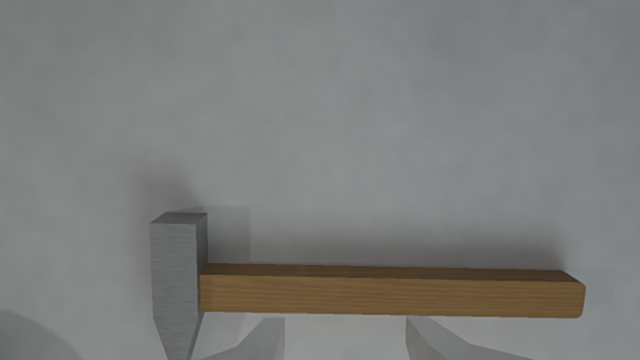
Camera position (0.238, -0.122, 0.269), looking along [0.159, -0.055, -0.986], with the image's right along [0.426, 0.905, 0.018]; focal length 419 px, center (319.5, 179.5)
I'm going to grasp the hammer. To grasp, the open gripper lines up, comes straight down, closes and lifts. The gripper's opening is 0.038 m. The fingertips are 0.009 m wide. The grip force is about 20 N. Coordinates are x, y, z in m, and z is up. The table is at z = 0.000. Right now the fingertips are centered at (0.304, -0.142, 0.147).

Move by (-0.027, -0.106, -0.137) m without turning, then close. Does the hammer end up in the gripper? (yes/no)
no

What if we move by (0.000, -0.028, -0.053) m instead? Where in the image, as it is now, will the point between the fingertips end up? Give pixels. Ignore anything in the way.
(279, 292)

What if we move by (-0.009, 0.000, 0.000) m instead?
(333, 305)
